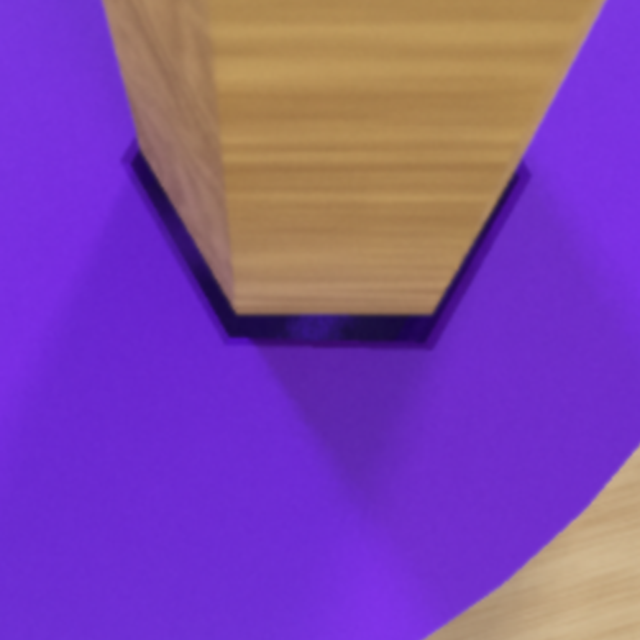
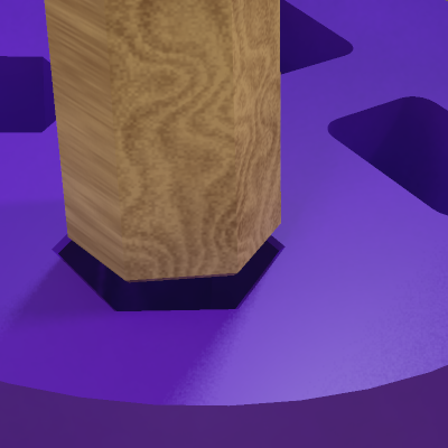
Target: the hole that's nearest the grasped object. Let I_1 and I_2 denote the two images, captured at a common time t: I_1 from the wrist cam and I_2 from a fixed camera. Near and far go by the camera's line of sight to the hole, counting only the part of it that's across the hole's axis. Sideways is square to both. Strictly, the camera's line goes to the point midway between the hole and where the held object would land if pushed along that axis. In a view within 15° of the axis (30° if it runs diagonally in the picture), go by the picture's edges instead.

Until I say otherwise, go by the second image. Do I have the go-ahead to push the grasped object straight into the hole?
Not yet. Tilt the grasped object's top 4° to the right and 6° toward the viewer, pivoting on its leading end. Move the grasped object 1.0 mm to the left and 0.7 mm toward the viewer. Then slide it straight in.
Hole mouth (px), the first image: [329, 168]
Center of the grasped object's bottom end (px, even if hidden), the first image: [333, 150]
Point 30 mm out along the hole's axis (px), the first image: [383, 76]
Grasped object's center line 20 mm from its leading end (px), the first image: [341, 89]
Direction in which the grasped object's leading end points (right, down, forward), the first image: [0.00, 0.08, 1.00]
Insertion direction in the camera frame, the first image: [-0.13, 0.08, 0.99]
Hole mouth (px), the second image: [170, 248]
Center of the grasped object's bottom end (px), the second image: [175, 235]
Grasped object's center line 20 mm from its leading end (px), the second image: [170, 141]
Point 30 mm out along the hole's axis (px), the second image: [174, 113]
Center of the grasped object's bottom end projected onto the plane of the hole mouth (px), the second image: [175, 246]
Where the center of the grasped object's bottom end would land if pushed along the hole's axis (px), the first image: [329, 157]
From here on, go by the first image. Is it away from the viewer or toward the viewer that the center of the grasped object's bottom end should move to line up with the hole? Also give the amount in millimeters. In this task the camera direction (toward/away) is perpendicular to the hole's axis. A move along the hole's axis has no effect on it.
1.1 mm toward
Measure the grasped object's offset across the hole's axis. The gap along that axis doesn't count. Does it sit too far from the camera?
Yes.
